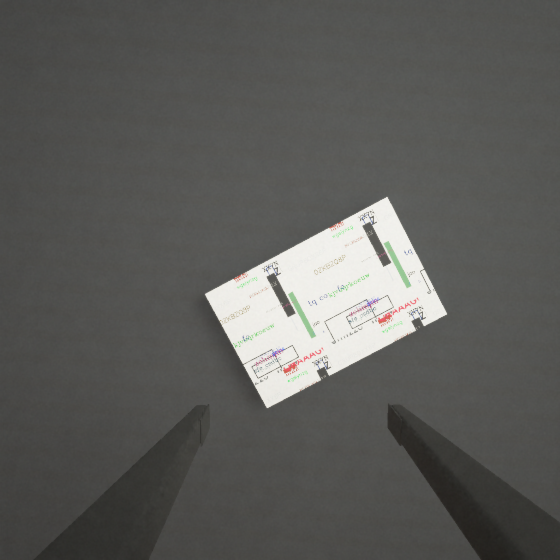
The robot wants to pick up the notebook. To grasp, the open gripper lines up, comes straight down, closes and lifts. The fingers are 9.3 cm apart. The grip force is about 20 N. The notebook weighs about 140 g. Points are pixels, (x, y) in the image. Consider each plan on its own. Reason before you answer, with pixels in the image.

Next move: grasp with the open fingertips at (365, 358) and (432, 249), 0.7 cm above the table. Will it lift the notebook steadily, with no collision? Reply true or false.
Way in: a finger hits the notebook at (362, 357).
Answer: false

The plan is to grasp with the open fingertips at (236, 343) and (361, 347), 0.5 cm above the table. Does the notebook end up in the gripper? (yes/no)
Way in: a finger hits the notebook at (235, 337).
Answer: no
